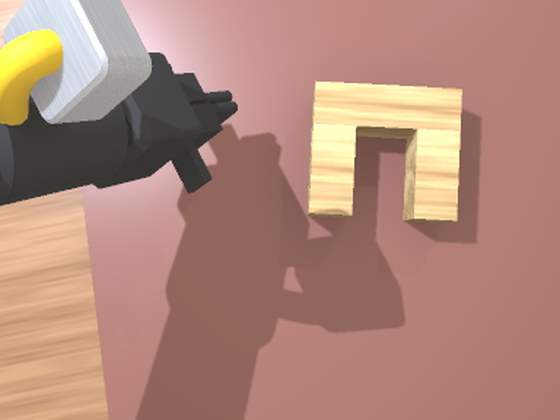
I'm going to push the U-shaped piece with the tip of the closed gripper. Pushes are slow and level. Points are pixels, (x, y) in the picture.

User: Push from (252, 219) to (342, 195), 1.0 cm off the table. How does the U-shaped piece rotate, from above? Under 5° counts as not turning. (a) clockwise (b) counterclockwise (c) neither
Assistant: b

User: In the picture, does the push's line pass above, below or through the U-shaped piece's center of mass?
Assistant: Below it

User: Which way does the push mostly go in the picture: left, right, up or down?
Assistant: right
